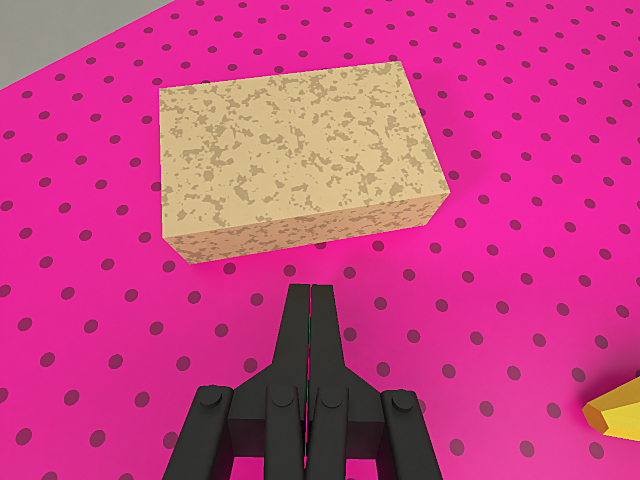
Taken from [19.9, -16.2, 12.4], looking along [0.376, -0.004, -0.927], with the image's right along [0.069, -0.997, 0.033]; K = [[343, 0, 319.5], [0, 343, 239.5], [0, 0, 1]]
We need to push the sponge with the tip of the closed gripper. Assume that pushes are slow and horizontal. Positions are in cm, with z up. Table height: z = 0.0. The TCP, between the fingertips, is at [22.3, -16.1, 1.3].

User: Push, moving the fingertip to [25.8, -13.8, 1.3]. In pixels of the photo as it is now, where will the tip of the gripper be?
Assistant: [254, 202]

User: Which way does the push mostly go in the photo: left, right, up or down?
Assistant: up

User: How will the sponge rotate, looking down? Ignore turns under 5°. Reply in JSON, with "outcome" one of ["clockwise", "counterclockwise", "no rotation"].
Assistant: {"outcome": "clockwise"}

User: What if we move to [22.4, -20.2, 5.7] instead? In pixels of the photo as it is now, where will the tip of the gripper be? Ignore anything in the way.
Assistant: [509, 267]
